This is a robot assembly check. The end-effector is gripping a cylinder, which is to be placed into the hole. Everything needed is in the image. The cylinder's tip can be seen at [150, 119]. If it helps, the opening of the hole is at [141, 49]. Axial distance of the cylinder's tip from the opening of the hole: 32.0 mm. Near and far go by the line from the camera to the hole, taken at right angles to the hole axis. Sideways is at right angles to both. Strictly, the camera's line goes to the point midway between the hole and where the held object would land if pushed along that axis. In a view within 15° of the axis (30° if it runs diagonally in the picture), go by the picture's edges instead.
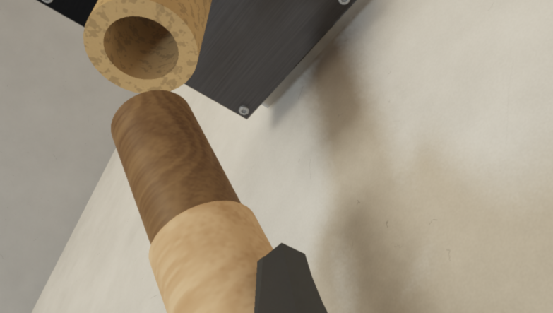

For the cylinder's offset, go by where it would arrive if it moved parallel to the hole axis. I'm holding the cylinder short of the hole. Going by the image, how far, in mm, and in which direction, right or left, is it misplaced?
10.2 mm, right

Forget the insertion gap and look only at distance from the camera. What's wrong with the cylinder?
Too far from the camera.

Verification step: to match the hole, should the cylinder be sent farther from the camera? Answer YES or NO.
NO

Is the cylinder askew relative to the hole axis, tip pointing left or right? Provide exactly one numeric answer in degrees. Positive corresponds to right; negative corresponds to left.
-24

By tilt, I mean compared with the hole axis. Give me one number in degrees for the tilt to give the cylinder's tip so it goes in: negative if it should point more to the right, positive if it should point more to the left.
-24°

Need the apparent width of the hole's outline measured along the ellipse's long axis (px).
78 px

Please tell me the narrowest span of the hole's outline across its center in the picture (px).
60 px

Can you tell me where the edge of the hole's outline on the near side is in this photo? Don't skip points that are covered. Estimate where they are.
[150, 19]

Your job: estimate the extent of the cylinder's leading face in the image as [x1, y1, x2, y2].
[116, 91, 183, 146]

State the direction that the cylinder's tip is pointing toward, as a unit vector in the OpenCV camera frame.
[-0.43, -0.63, 0.64]

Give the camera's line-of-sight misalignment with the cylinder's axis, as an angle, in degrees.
40°

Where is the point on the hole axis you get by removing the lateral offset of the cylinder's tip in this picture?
[120, 105]

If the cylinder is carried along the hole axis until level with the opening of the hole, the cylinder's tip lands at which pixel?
[168, 63]

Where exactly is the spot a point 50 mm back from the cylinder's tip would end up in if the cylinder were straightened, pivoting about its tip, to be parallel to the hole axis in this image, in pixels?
[112, 246]
